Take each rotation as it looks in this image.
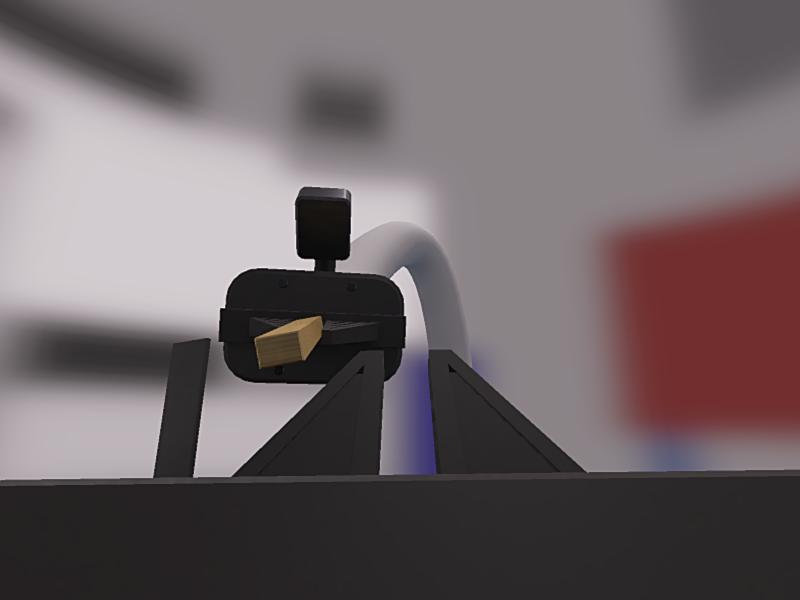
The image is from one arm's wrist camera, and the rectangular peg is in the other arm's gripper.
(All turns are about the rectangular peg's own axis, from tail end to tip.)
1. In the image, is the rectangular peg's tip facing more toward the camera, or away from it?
toward

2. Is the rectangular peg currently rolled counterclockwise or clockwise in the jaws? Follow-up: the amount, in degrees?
counterclockwise, 12.8°
